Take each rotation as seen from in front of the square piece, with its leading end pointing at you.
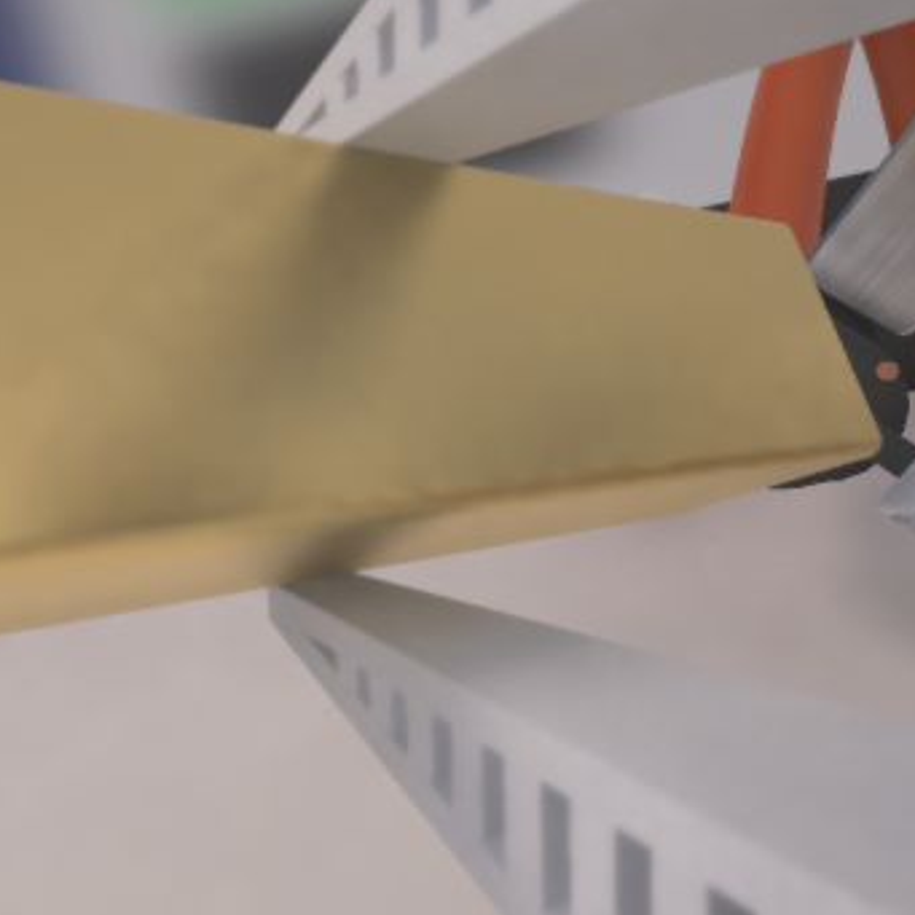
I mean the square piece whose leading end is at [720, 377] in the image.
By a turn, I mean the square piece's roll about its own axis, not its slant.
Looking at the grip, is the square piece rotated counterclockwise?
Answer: no
